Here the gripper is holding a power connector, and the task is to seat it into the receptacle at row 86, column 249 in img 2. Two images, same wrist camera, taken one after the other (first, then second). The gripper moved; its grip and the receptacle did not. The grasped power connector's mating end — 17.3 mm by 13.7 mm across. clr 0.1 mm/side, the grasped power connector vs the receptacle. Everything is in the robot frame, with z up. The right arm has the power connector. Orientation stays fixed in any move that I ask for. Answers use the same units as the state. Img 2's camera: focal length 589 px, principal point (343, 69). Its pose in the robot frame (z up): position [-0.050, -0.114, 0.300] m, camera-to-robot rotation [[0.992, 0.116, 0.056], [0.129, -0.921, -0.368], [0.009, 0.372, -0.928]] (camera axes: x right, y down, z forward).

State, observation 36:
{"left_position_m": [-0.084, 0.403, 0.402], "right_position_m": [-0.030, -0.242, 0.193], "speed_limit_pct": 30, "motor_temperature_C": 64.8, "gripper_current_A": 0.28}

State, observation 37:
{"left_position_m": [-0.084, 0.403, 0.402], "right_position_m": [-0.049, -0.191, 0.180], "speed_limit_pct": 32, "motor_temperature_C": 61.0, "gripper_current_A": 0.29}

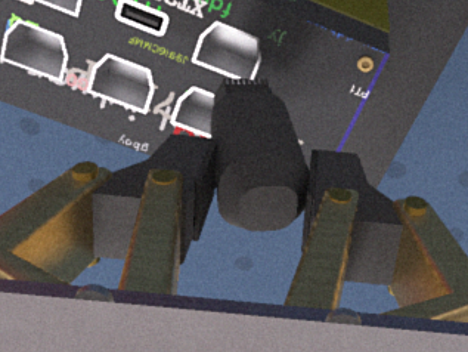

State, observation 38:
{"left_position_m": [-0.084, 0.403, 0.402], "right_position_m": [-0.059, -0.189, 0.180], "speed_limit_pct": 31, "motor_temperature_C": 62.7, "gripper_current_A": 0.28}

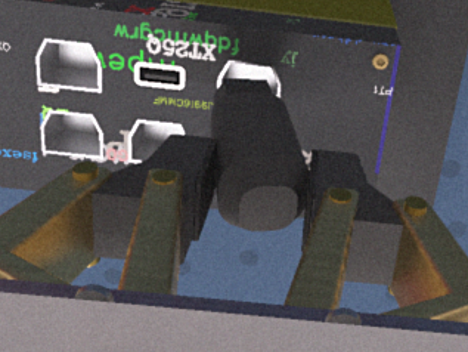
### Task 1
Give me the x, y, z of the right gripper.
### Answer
[-0.059, -0.189, 0.180]
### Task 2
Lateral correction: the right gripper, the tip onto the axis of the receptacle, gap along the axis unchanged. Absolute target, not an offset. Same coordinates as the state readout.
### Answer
[-0.059, -0.190, 0.180]
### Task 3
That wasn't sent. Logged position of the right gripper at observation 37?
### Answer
[-0.049, -0.191, 0.180]
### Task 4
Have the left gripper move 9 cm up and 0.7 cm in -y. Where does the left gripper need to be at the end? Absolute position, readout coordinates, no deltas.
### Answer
[-0.084, 0.396, 0.492]
